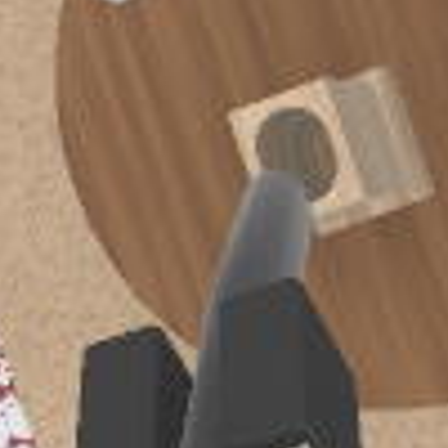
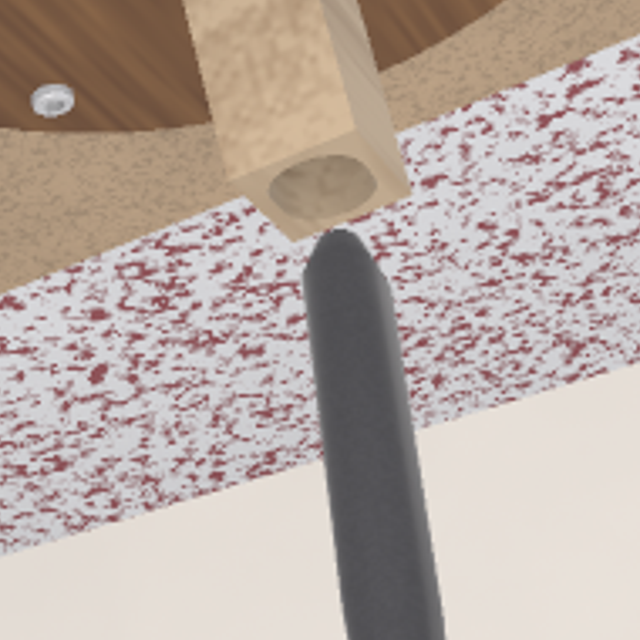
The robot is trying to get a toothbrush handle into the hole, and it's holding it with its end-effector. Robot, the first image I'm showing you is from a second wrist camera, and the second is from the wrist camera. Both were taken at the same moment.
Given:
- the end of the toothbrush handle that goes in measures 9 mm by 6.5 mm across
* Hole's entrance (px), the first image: [296, 155]
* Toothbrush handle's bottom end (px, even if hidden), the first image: [282, 197]
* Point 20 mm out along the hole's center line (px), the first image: [257, 158]
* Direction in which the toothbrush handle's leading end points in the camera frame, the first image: [0.09, -0.24, 0.97]
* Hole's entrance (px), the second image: [323, 188]
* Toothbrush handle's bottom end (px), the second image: [342, 251]
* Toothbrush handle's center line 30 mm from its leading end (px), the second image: [382, 537]
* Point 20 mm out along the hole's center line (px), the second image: [377, 392]
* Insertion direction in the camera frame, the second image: [-0.26, -0.89, 0.37]
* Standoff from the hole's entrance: 8.6 mm
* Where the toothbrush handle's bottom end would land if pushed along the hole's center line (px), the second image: [318, 163]
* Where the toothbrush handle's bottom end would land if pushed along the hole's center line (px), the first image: [298, 194]
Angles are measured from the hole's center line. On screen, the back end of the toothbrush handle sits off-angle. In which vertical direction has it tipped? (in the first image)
Down
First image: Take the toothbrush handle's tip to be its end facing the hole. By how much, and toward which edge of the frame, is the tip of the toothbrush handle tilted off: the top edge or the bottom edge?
16° toward the top edge
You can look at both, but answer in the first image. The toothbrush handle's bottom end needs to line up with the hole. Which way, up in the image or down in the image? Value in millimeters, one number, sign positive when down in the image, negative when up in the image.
-4.4
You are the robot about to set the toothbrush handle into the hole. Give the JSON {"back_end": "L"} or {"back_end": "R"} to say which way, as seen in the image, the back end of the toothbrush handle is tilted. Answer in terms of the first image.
{"back_end": "R"}
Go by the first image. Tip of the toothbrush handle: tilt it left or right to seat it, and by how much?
Right by 7°
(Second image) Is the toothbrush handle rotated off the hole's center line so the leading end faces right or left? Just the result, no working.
Right
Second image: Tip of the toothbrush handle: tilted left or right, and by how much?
Right by 5°
